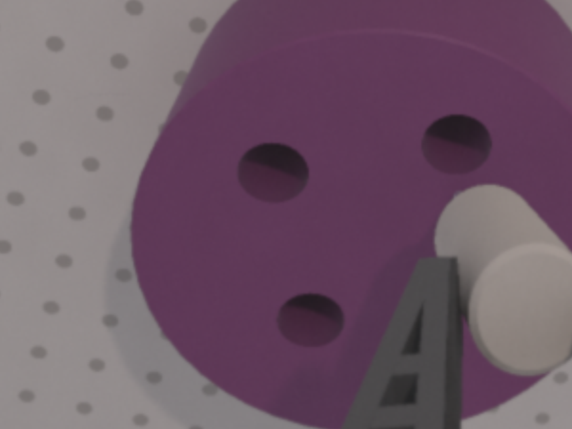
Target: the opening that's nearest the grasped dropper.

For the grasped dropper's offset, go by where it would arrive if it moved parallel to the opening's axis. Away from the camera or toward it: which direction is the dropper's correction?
Toward the camera.
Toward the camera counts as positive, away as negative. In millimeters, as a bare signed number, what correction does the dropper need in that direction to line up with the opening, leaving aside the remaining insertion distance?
11.3
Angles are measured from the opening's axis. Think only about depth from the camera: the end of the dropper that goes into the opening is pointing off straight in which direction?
Away from the camera
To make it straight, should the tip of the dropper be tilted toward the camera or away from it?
The tip should be tilted 24° toward the camera.
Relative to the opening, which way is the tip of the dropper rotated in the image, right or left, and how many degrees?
Left, 7 degrees
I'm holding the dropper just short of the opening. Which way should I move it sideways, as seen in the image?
Left.
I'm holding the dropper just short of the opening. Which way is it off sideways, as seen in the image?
Right.
